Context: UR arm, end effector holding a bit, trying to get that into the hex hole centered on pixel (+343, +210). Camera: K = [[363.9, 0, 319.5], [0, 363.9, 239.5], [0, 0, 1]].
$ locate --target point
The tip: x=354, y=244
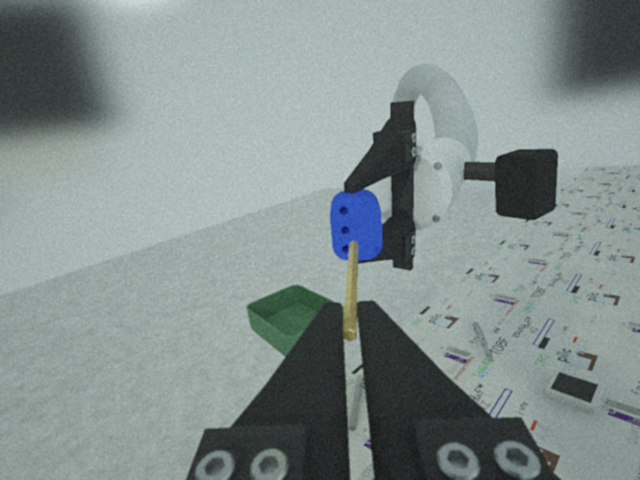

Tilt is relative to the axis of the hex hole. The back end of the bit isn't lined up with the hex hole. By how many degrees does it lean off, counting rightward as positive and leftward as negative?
-2°

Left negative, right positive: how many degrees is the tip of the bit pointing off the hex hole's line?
2°

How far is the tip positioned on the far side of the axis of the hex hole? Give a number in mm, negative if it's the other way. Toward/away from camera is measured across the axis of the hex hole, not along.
7.4

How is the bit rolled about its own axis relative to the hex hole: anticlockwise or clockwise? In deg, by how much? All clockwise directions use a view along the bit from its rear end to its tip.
Can't tell exactly from this view: probably between 6° clockwise and 23° anticlockwise. I'd look again from closer, or from another side.

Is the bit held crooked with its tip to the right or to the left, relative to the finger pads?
right

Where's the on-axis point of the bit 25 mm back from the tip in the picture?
x=352, y=269

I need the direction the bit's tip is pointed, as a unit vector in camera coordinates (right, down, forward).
[0.11, -0.35, 0.93]

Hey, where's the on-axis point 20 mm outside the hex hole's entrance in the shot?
x=343, y=224

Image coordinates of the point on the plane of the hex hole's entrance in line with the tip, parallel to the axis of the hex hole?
x=352, y=225
